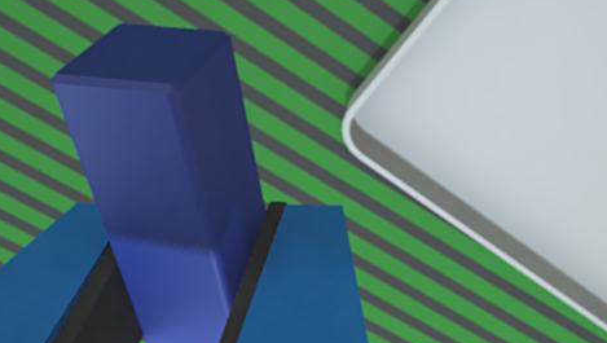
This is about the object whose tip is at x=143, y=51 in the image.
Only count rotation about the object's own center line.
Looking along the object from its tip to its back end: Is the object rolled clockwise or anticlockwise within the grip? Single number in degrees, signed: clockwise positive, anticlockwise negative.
10
